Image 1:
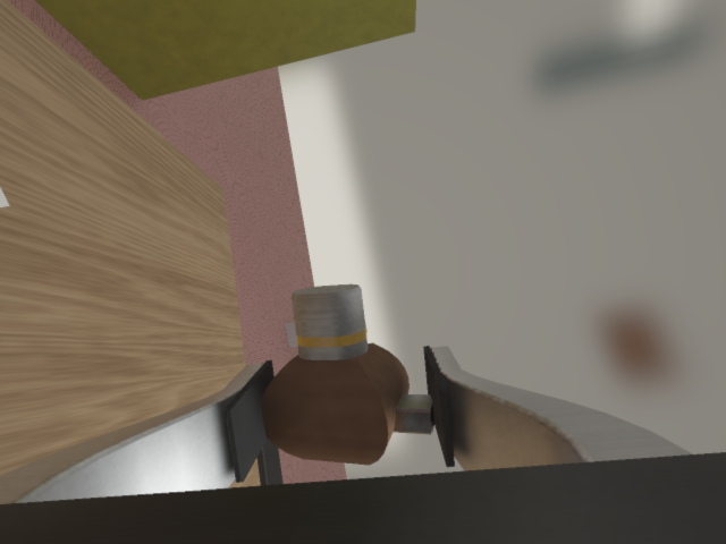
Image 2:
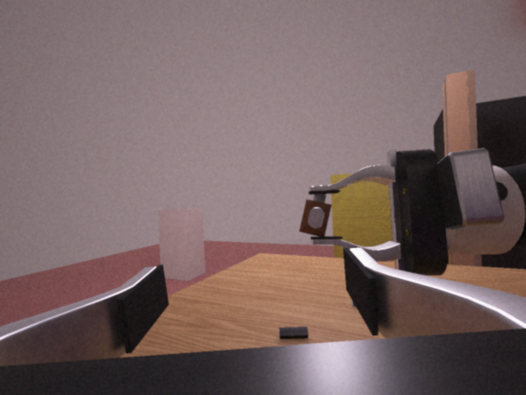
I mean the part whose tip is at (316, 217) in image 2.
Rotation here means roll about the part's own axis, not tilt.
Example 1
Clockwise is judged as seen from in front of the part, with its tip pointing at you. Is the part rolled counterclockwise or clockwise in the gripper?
Clockwise
